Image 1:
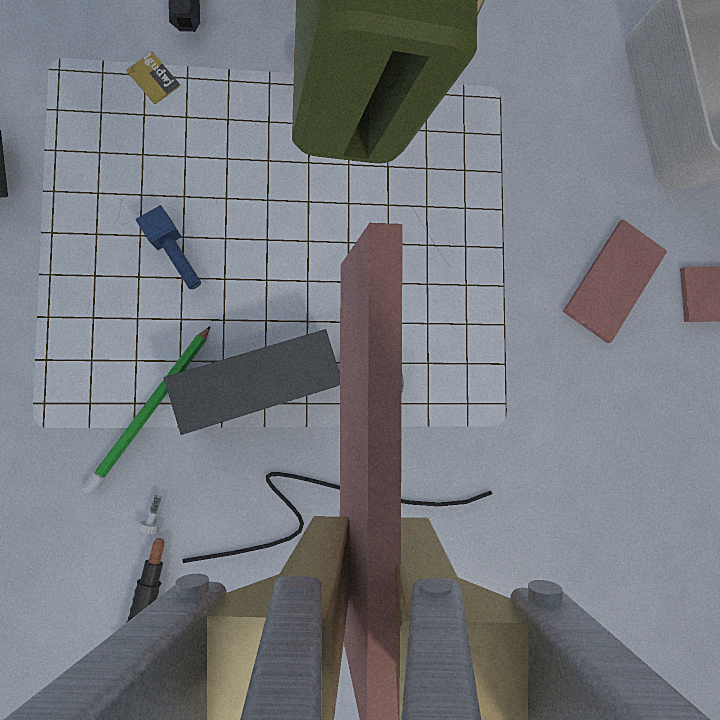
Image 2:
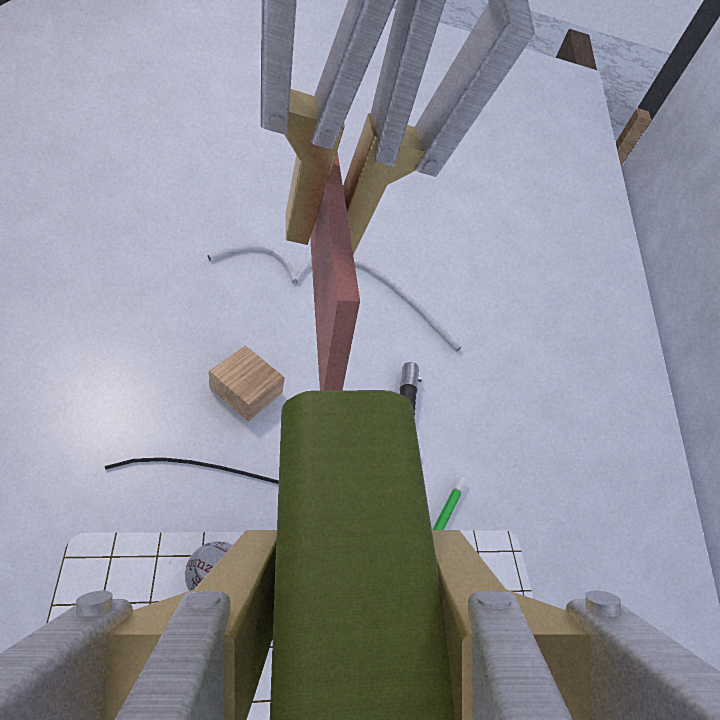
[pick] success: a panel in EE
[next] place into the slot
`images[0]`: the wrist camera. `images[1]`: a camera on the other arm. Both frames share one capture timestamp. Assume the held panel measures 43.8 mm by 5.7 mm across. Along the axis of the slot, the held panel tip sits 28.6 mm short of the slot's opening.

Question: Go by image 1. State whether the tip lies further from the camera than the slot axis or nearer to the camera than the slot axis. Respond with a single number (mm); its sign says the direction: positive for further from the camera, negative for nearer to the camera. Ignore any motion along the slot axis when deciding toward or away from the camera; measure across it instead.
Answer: -2.0
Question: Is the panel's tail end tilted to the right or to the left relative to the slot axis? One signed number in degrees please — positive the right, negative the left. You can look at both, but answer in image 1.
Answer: 1.3
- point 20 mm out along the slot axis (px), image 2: (330, 388)
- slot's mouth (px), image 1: (378, 115)
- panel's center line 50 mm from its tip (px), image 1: (364, 489)
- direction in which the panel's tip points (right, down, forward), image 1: [0.00, -1.00, -0.02]
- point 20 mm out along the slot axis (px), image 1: (375, 209)
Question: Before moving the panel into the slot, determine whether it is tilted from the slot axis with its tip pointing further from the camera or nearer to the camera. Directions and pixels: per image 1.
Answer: nearer
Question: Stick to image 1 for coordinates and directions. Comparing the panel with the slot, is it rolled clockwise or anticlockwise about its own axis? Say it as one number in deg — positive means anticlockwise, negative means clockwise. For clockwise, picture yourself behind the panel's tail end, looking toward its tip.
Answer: 4.5
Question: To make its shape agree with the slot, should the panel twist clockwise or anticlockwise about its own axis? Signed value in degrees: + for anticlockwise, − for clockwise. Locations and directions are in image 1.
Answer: -4.5
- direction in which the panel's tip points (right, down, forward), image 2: [0.10, 0.74, -0.67]
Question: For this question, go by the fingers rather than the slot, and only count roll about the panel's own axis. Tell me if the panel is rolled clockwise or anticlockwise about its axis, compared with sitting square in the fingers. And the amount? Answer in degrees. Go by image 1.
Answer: clockwise, 10.3°
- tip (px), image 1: (365, 247)
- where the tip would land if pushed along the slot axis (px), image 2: (343, 450)
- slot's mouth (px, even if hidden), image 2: (333, 453)
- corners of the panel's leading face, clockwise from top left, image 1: (368, 222), (402, 223), (363, 264), (340, 264)
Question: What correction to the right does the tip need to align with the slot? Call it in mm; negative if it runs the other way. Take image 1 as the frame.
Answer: 1.9
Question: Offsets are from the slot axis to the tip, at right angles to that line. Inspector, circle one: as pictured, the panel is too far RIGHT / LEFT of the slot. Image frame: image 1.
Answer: Left
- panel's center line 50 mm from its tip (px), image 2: (327, 252)
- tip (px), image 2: (338, 360)
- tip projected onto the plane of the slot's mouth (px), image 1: (369, 110)
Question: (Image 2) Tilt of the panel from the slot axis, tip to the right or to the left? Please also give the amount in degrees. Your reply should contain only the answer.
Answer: right, 2.1°
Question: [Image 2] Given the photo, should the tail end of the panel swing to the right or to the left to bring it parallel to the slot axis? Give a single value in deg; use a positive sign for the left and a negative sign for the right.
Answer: -2.1
